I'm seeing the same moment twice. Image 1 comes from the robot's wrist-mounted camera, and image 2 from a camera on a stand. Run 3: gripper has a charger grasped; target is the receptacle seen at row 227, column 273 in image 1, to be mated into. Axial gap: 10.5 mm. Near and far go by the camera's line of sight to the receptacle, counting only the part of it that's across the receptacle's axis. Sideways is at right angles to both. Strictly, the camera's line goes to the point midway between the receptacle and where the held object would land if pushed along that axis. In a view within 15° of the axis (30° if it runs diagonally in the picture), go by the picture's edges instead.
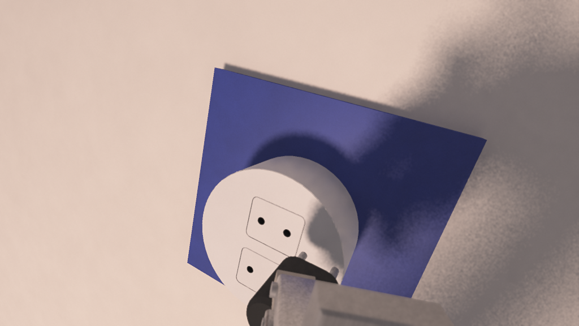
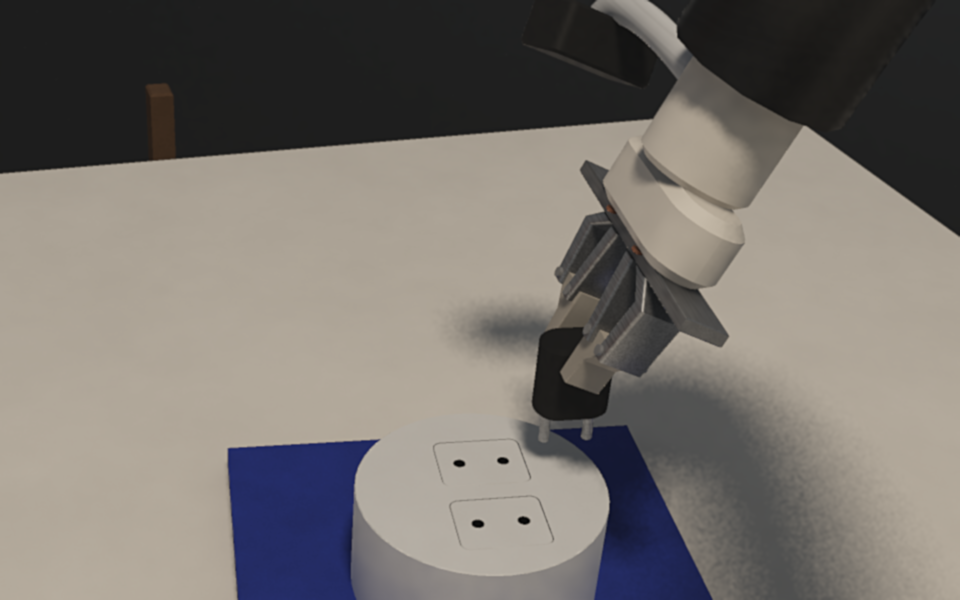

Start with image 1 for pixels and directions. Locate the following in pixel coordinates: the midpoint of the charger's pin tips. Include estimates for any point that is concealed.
(319, 262)
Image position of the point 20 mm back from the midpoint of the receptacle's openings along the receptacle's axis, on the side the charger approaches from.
(257, 241)
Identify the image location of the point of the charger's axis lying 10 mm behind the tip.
(313, 272)
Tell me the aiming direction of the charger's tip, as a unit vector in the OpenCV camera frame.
[0.41, -0.19, 0.89]
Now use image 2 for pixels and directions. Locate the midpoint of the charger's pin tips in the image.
(564, 439)
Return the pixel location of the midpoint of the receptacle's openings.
(481, 462)
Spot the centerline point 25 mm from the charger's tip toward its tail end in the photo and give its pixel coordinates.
(571, 390)
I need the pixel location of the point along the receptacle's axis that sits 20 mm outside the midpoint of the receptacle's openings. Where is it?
(485, 424)
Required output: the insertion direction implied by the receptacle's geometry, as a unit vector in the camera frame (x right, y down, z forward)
[-0.08, 0.86, 0.51]
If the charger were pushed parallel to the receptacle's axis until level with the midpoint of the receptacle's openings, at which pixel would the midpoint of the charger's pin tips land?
(561, 458)
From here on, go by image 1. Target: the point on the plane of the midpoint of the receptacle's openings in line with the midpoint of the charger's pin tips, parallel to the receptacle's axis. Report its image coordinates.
(324, 252)
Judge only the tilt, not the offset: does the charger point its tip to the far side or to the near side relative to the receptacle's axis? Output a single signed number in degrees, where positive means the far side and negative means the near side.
0.0
